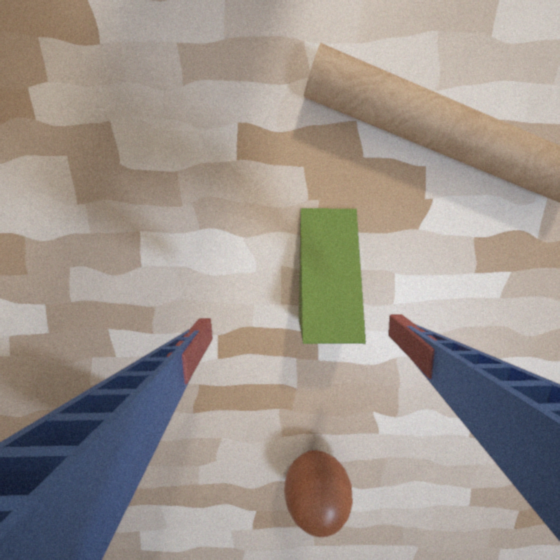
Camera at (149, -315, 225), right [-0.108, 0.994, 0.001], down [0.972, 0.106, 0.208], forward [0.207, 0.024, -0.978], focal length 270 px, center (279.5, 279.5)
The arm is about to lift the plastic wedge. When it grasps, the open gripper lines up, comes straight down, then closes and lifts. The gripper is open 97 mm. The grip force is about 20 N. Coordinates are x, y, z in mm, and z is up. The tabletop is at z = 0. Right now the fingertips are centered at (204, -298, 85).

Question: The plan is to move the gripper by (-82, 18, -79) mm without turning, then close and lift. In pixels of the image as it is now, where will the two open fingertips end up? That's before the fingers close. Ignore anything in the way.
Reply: (266, 193) and (391, 190)

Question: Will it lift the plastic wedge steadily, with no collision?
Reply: No.
